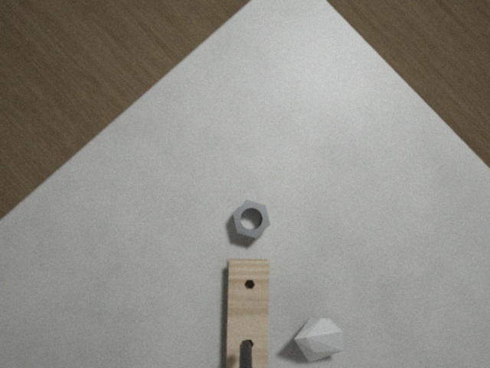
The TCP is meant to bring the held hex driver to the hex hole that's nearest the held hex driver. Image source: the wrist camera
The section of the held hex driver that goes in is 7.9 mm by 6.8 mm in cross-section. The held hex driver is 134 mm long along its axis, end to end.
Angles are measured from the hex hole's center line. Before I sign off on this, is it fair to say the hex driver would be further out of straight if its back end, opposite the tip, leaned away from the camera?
Yes
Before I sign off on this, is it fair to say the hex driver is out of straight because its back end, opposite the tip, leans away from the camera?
Yes
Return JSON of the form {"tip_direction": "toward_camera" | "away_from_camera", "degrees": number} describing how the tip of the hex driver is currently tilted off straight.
{"tip_direction": "toward_camera", "degrees": 4}
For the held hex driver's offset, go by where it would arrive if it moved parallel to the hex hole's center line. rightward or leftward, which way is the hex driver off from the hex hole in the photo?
leftward
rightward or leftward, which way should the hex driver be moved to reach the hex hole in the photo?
rightward
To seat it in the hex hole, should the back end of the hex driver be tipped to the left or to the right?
right
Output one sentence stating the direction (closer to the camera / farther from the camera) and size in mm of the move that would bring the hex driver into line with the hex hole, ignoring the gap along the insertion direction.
Move it 8.1 mm farther from the camera.
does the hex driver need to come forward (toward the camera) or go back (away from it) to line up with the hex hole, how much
back, 8.1 mm
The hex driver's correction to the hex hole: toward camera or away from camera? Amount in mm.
Away from camera, 8.1 mm.
